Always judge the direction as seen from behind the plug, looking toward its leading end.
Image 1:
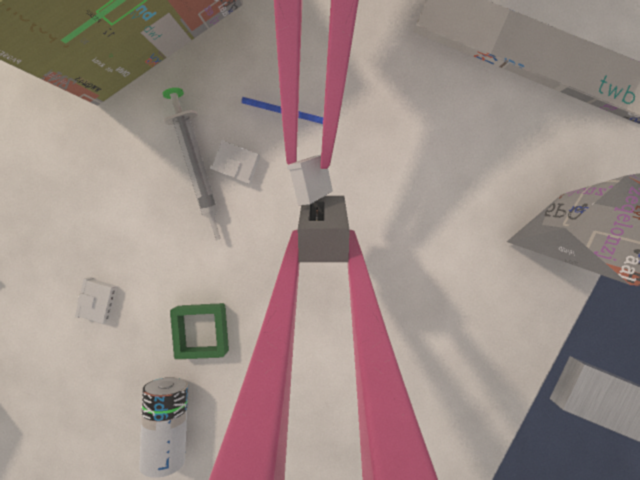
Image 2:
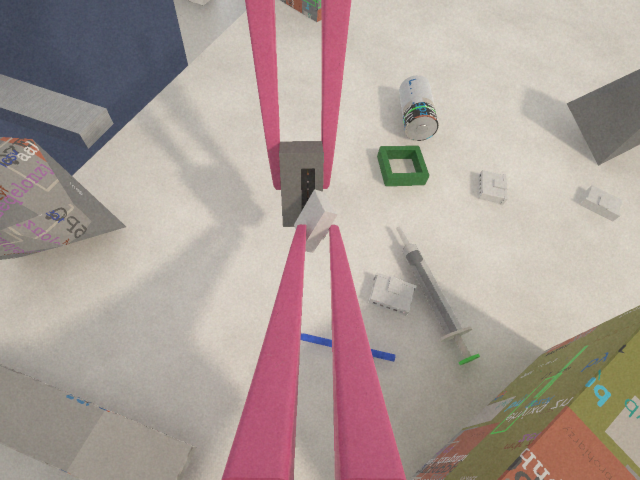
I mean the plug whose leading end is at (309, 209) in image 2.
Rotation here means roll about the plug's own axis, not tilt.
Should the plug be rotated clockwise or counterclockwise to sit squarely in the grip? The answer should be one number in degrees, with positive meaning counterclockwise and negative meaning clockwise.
28
